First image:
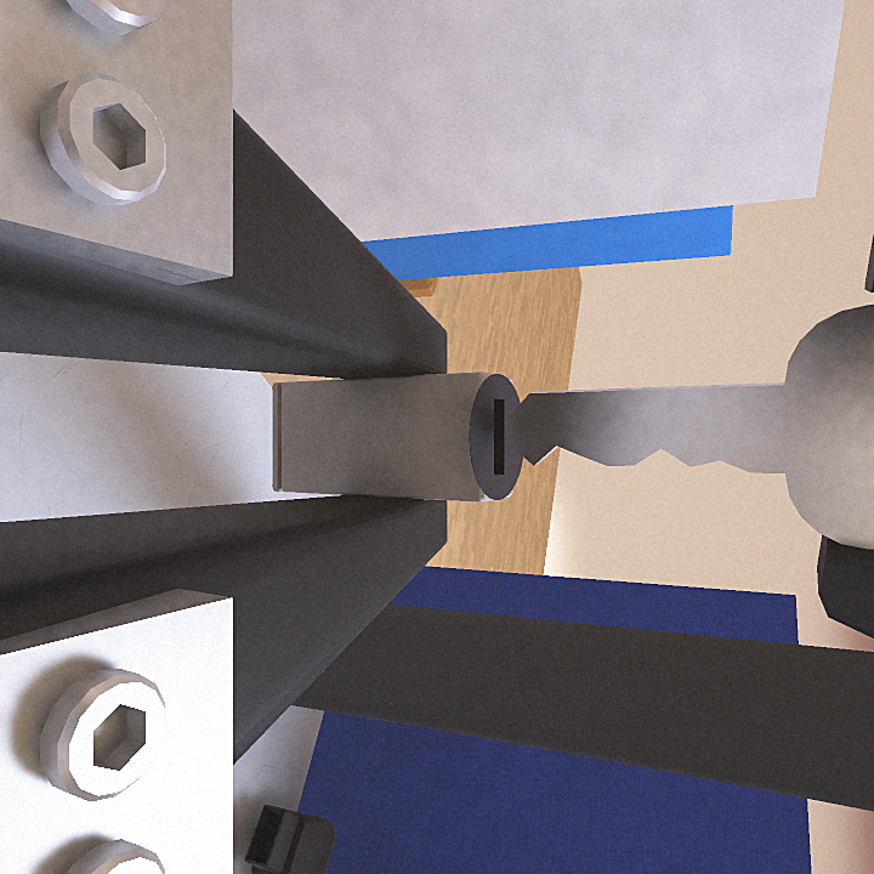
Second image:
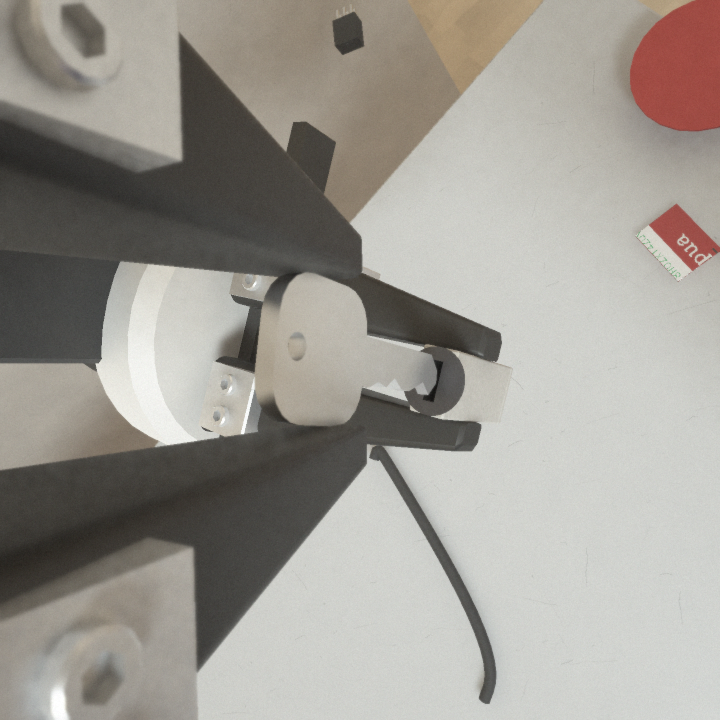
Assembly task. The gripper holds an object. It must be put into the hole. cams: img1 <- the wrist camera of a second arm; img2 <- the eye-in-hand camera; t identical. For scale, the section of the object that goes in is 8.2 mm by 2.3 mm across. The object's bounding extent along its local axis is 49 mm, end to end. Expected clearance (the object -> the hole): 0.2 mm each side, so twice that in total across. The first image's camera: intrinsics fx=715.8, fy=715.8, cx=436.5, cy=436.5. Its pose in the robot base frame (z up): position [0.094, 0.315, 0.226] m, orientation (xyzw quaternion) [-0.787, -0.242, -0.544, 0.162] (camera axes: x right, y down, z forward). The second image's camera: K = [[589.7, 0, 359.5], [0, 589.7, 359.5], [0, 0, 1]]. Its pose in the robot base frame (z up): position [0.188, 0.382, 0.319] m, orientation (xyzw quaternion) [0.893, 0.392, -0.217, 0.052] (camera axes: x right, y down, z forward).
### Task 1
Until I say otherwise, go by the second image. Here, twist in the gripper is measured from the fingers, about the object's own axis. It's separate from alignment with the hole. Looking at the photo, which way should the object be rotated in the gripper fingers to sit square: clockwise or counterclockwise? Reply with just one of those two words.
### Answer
counterclockwise

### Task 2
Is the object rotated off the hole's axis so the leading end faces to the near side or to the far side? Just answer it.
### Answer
far side

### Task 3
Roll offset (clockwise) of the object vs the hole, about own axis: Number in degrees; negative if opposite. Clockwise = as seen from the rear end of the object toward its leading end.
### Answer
-10

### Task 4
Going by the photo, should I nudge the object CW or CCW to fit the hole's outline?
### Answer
Nudge it 10° CW.

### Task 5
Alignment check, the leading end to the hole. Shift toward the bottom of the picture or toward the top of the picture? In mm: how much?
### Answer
down, 0.8 mm

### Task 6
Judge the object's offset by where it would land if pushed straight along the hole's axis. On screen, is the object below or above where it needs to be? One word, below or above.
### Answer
above
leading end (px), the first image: (510, 429)
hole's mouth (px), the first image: (498, 436)
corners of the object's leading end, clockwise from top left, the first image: (505, 420), (513, 417), (514, 439), (506, 442)
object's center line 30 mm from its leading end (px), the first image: (813, 427)
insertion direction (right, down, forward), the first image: [-0.86, 0.00, 0.51]
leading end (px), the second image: (431, 376)
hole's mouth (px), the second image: (433, 380)
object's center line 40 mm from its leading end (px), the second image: (309, 350)
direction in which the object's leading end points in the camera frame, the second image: [0.54, 0.12, 0.83]
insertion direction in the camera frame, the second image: [0.57, 0.12, 0.81]
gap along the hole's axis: 1.3 mm
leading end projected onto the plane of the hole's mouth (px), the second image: (434, 377)
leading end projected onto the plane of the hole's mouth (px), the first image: (499, 430)

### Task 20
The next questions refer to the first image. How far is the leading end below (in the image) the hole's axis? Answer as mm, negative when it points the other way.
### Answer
-0.8
